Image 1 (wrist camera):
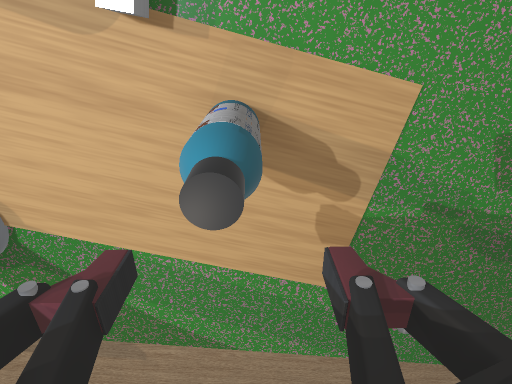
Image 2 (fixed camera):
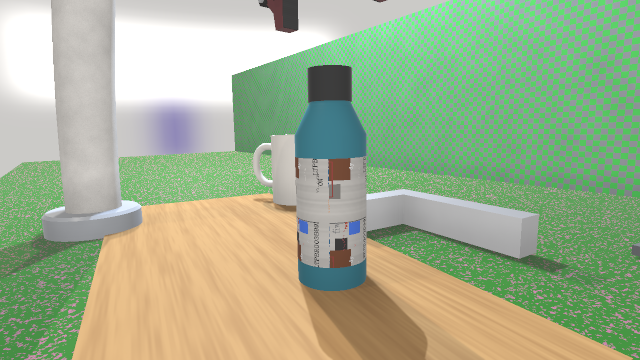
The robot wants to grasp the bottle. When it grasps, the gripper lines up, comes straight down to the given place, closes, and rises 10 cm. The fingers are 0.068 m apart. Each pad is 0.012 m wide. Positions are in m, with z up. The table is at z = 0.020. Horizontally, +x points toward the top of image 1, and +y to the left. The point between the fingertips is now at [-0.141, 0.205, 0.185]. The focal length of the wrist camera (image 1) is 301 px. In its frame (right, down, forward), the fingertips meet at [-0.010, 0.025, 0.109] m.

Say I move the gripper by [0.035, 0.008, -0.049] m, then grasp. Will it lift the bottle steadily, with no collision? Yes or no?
No

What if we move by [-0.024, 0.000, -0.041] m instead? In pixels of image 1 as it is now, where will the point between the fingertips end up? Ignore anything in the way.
[236, 248]

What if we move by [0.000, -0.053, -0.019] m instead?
[359, 232]
